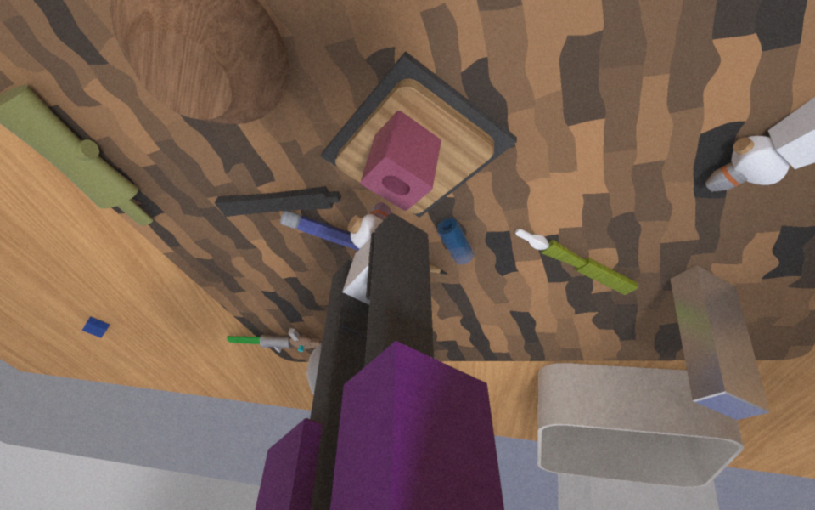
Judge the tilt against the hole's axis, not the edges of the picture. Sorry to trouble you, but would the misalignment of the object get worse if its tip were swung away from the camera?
Yes
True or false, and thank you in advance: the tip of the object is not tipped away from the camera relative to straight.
False
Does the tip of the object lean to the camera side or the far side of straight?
It leans to the far side, by 12.6°.
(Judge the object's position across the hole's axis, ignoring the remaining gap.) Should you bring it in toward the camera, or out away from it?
In toward the camera
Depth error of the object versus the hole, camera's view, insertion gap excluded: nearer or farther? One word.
farther
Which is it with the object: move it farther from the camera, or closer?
Move it closer to the camera, 6 mm.
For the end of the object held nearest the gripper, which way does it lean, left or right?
right
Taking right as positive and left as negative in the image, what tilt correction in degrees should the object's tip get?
6.8°
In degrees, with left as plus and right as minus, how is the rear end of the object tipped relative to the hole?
-6.8°
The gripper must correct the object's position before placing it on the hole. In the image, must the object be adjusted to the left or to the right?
To the right
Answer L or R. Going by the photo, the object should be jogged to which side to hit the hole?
R
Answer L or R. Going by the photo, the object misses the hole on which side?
L
